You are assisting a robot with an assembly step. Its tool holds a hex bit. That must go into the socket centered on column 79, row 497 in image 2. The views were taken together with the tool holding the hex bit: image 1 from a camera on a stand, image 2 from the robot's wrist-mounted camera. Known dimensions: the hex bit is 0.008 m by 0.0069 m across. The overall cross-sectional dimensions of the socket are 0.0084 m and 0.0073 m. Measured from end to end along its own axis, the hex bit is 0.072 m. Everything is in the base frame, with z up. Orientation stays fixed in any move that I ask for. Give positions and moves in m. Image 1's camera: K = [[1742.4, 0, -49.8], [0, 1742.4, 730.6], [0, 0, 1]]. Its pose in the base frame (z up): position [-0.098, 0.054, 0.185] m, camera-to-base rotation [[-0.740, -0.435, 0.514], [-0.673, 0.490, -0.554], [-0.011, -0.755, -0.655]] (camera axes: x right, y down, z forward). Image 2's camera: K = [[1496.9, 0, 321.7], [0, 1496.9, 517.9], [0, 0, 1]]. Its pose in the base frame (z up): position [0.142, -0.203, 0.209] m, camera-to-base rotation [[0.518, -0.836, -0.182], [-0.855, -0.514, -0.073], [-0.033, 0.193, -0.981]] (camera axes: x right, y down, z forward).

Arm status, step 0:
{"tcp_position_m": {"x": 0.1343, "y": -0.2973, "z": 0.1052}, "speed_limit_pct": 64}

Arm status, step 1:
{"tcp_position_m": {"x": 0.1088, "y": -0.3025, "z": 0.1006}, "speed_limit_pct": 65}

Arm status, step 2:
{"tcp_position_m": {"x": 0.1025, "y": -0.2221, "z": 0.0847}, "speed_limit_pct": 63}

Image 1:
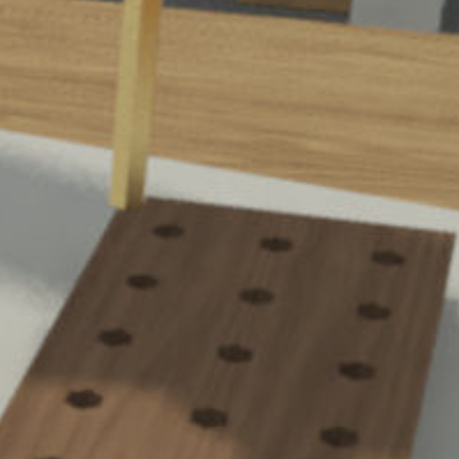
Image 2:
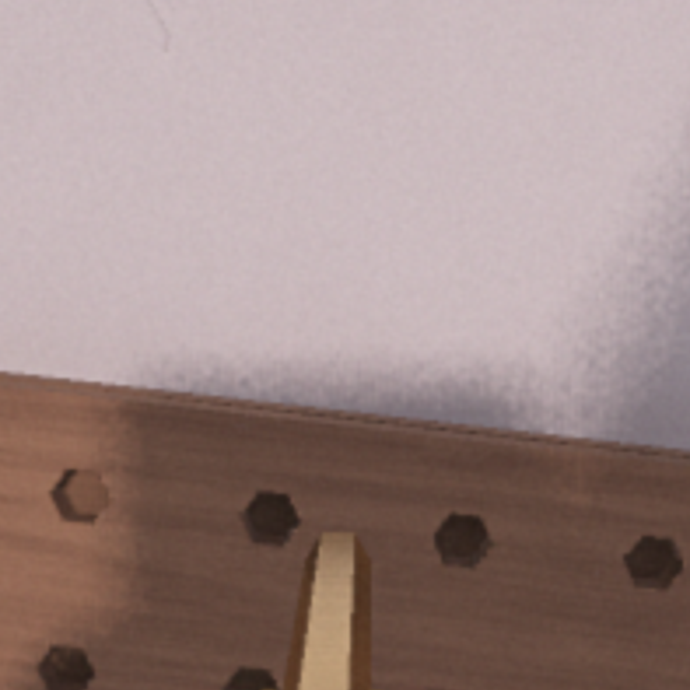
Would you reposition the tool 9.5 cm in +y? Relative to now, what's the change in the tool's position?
{"x": 0.0000, "y": 0.0950, "z": 0.0000}
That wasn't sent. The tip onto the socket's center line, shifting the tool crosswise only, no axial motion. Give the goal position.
{"x": 0.0862, "y": -0.1897, "z": 0.0847}
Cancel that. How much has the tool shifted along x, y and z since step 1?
{"x": -0.0063, "y": 0.0804, "z": -0.0159}
